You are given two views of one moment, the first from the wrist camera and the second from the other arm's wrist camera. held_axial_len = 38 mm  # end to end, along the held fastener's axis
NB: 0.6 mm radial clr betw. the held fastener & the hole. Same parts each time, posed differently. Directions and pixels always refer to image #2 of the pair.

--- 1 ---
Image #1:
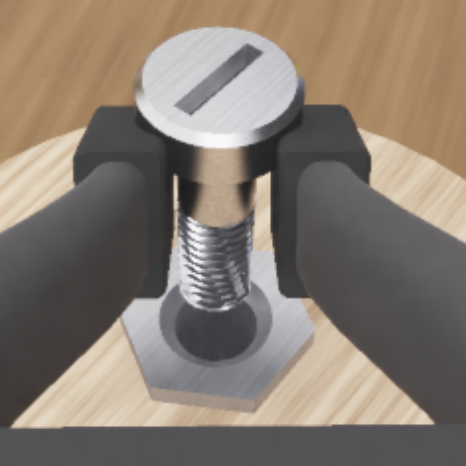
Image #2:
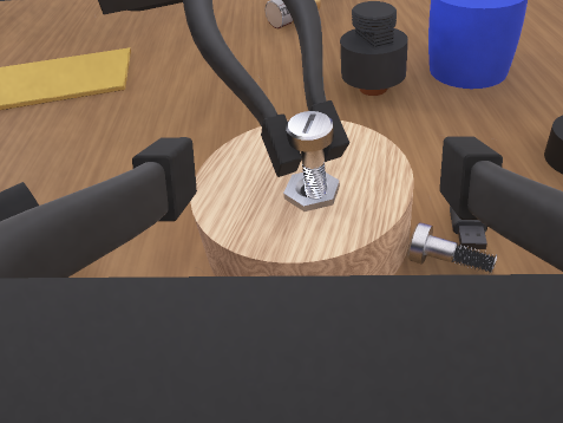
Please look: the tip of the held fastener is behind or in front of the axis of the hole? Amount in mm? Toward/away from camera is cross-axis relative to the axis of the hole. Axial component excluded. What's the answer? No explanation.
in front, 4.6 mm
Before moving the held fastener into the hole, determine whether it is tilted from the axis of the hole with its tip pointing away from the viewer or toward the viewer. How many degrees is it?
away, 3°
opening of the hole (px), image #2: (311, 186)
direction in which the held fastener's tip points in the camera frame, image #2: [0.06, 0.73, 0.69]

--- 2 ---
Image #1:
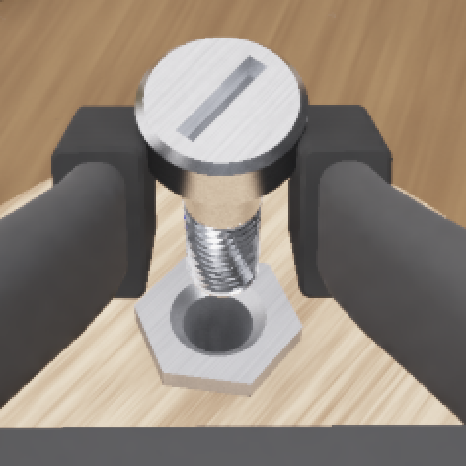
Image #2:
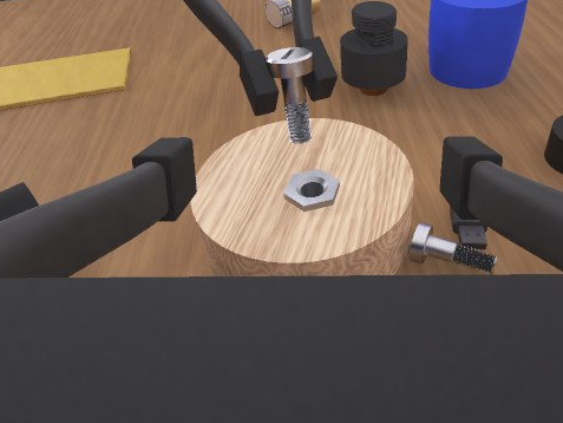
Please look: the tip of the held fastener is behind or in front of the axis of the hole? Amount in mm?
behind, 6.8 mm
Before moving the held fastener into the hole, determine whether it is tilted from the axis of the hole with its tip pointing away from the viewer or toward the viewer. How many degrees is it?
toward, 9°
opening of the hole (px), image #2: (311, 186)
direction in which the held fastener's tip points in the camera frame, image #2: [0.10, 0.85, 0.52]

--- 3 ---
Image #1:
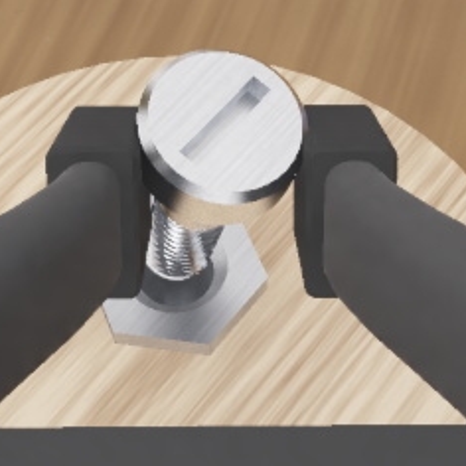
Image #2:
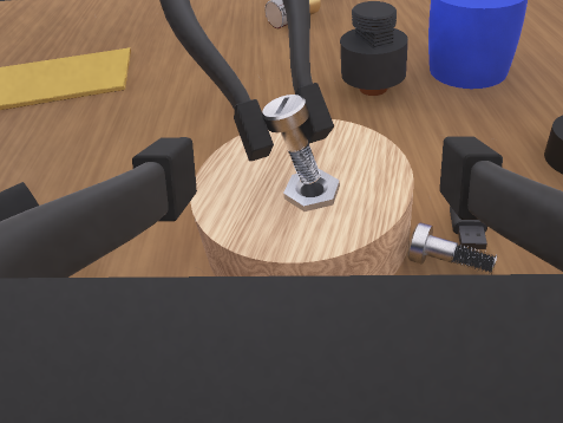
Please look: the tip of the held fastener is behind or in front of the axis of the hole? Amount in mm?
behind, 0.1 mm
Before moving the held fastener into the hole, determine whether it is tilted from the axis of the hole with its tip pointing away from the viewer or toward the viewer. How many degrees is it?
toward, 4°
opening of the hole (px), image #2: (311, 186)
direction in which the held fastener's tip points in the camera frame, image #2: [0.28, 0.76, 0.58]
